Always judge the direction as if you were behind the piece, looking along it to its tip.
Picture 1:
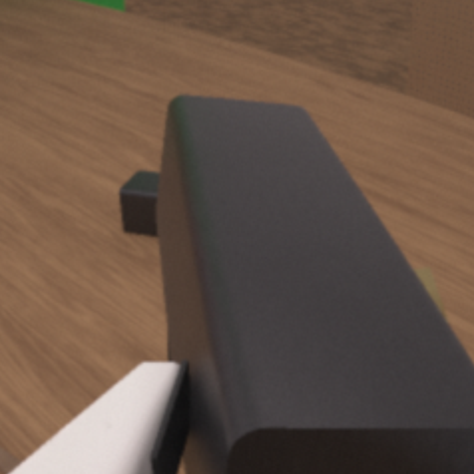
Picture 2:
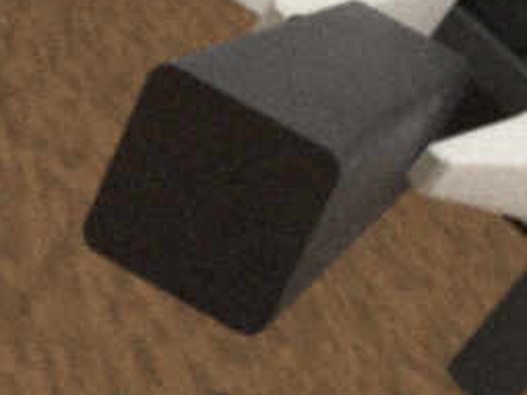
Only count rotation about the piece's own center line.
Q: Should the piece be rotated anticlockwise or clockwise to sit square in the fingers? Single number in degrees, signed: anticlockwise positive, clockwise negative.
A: 10
